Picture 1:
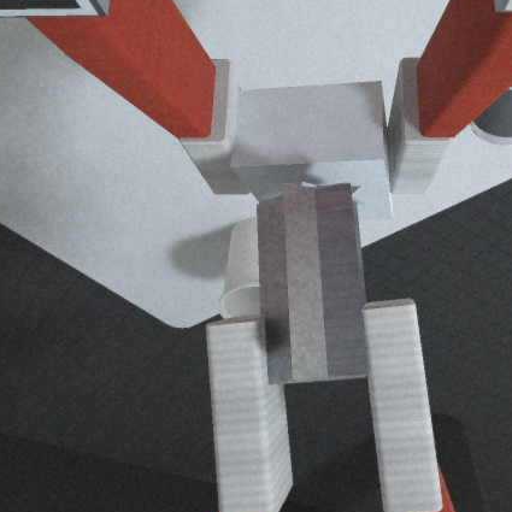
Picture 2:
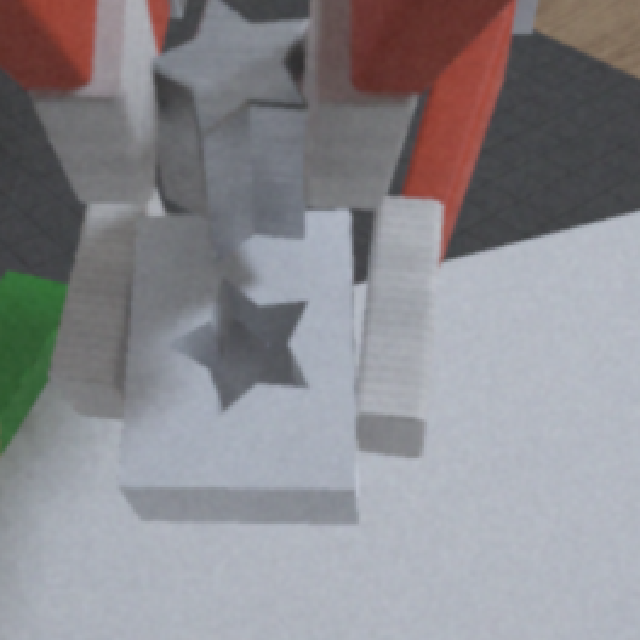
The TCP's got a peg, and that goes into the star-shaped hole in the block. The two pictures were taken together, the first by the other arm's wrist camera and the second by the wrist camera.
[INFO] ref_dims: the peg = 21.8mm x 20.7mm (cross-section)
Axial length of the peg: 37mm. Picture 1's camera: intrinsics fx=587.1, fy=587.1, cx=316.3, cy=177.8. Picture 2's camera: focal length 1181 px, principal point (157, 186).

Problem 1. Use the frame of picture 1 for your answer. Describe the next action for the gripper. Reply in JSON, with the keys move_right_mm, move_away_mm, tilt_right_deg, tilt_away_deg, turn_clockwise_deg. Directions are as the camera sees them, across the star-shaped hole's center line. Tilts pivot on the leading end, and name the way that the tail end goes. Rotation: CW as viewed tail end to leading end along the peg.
{"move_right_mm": 3.4, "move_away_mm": 19.9, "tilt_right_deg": -5, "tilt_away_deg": -1, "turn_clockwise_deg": 0}
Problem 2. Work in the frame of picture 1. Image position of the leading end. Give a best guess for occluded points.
(309, 196)
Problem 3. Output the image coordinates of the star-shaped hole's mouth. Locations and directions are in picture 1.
(324, 196)
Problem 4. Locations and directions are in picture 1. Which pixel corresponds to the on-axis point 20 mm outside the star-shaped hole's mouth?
(323, 278)
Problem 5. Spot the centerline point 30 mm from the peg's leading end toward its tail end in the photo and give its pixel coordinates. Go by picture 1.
(319, 344)
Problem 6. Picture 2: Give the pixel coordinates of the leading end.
(242, 200)
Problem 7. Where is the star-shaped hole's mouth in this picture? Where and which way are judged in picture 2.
(244, 344)
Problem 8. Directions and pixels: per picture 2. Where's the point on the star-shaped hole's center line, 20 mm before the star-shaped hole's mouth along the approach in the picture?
(228, 285)
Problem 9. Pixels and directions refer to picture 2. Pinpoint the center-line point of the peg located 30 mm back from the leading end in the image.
(236, 90)
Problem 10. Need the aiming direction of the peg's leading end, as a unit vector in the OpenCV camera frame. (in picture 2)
[0.09, 0.47, 0.88]
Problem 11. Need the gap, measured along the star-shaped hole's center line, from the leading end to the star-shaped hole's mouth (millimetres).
7 mm
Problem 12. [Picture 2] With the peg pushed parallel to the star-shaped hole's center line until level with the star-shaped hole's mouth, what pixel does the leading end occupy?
(246, 221)
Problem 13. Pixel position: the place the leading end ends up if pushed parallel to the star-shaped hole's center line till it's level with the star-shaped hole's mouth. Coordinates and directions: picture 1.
(310, 166)
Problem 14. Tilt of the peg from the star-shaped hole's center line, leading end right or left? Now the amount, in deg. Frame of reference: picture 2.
Left, 4.1 degrees
